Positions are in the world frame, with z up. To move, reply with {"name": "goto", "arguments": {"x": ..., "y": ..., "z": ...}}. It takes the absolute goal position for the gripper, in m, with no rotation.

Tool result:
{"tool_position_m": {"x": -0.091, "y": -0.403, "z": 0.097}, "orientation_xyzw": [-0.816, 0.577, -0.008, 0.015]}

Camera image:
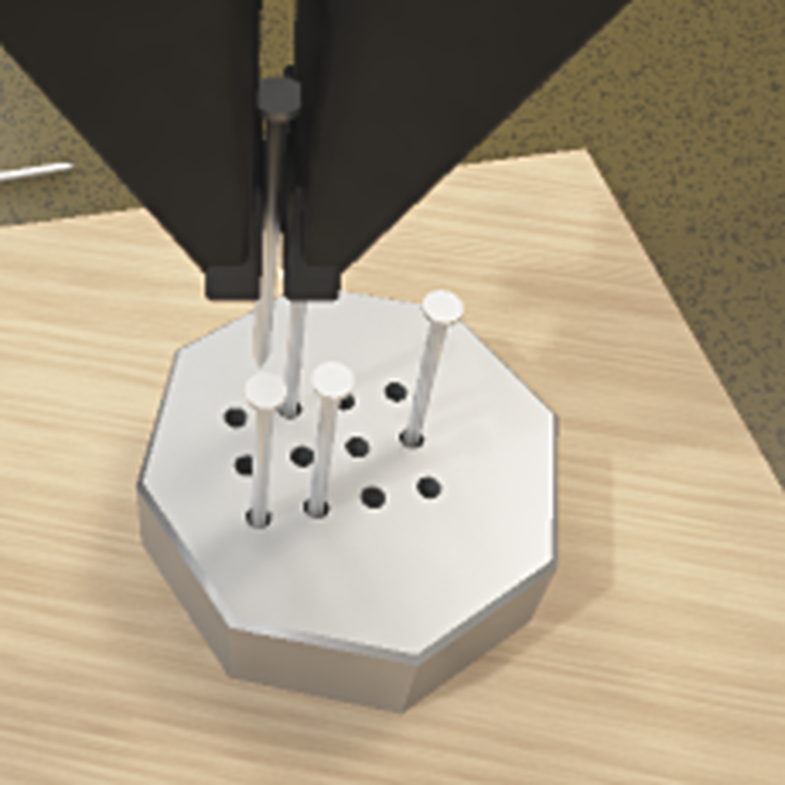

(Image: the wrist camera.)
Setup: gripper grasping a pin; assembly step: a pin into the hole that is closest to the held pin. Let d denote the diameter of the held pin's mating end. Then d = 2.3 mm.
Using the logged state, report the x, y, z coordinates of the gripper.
{"x": -0.091, "y": -0.403, "z": 0.097}
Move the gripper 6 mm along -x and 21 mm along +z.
{"name": "goto", "arguments": {"x": -0.097, "y": -0.403, "z": 0.118}}
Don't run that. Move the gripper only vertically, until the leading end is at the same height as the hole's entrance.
{"name": "goto", "arguments": {"x": -0.091, "y": -0.403, "z": 0.069}}
